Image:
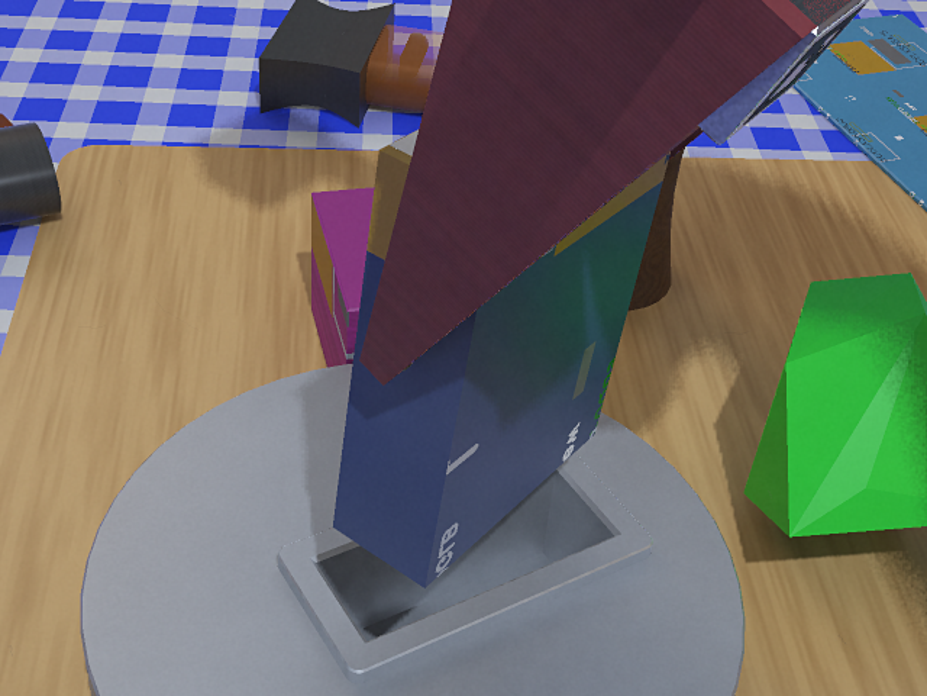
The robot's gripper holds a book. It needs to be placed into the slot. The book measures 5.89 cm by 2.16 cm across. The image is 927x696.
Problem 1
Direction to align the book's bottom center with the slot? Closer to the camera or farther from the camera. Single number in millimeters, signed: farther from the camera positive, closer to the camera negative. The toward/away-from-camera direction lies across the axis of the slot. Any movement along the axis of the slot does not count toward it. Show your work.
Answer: Bottom at [470, 481], slot at [468, 545]
Gap along the axis ≈ 22.3 mm
Pushed straight in, it lands at [463, 557]
Its miss has a component of 11.7 px closer to the camera
Scale that way ≈ 3.62 px/mm
Offset = 11.7 / 3.62 = 3.2 mm
Answer: +3.2

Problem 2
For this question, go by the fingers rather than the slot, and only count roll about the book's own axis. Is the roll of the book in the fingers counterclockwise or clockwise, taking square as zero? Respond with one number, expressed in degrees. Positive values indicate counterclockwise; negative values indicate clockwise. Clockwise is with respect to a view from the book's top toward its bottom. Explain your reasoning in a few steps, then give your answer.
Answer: Across its bottom, its midline runs from [431, 457] to [511, 506]
Square in the fingers, that would run from [431, 457] to [511, 506]
So it's rolled about 0°
Answer: 0

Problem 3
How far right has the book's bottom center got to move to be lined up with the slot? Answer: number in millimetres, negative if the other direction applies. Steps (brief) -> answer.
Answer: Bottom at [470, 481], slot at [468, 545]
Gap along the axis ≈ 22.3 mm
Pushed straight in, it lands at [463, 557]
Its miss has a component of 4.5 px left
Scale that way ≈ 4.79 px/mm
Offset = 4.5 / 4.79 = 0.9 mm
Answer: +0.9

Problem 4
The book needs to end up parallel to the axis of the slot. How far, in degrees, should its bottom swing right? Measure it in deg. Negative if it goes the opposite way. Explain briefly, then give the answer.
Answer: Bottom at [470, 481]
30 mm back along its center line: [495, 362]
If it were straight, that would be at [482, 365]
The difference has a component of 11.7 px right
At about 5.45 px/mm, that's 11.7 / 5.45 = 2.1 mm
Its top leans asin(2.1 / 30) = 4° that way, so its bottom points left
Answer: +4

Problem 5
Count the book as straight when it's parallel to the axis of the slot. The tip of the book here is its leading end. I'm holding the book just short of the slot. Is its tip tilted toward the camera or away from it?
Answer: Toward the camera.

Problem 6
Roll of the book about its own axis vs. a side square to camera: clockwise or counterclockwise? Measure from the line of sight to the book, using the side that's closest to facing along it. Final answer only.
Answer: clockwise

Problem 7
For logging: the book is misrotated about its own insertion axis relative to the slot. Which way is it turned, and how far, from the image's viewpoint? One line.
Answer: counterclockwise 23 degrees
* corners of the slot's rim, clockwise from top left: [316, 559], [556, 466], [615, 532], [367, 638]
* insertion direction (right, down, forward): [-0.07, 0.78, 0.63]
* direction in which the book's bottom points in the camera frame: [-0.14, 0.80, 0.59]
